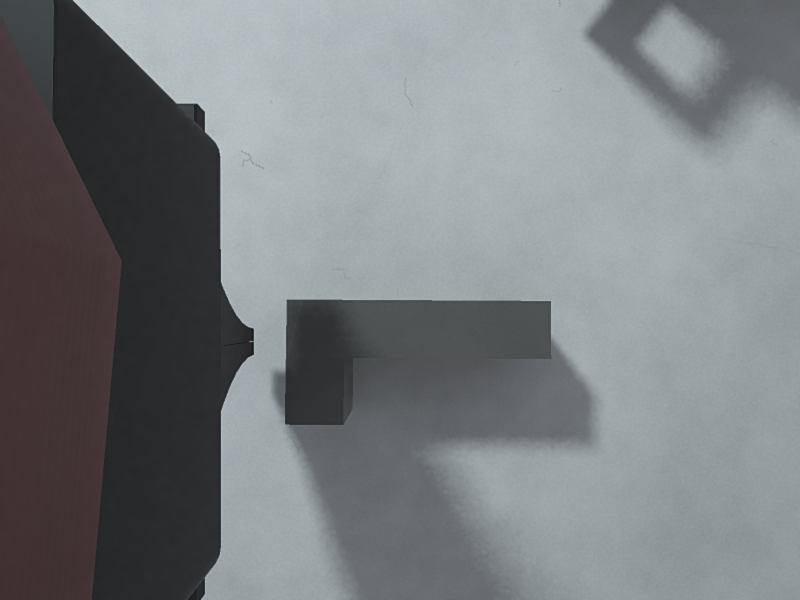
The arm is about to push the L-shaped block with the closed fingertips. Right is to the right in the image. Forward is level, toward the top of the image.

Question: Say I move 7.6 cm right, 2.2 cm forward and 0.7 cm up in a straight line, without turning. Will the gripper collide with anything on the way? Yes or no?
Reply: Yes
